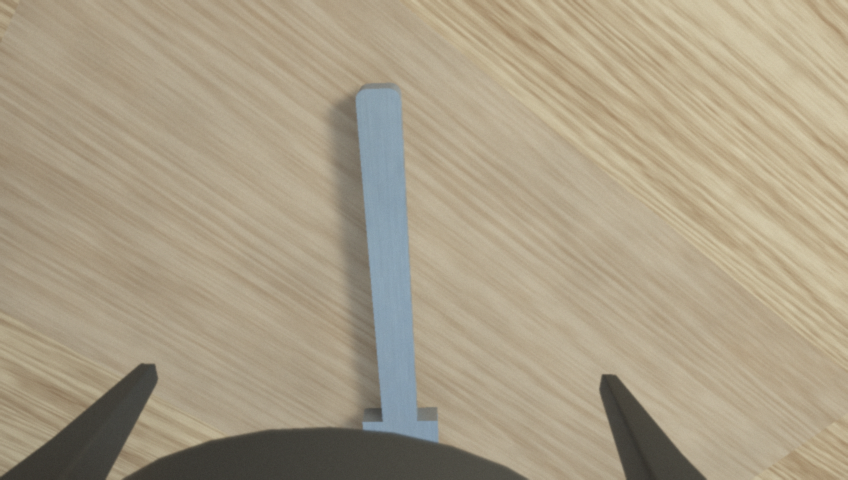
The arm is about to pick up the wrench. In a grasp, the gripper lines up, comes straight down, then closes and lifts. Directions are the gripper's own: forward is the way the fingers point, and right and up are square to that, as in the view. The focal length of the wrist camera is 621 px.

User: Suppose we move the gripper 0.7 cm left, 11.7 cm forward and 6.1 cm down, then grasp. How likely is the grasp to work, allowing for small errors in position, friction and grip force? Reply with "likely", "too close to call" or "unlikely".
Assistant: too close to call
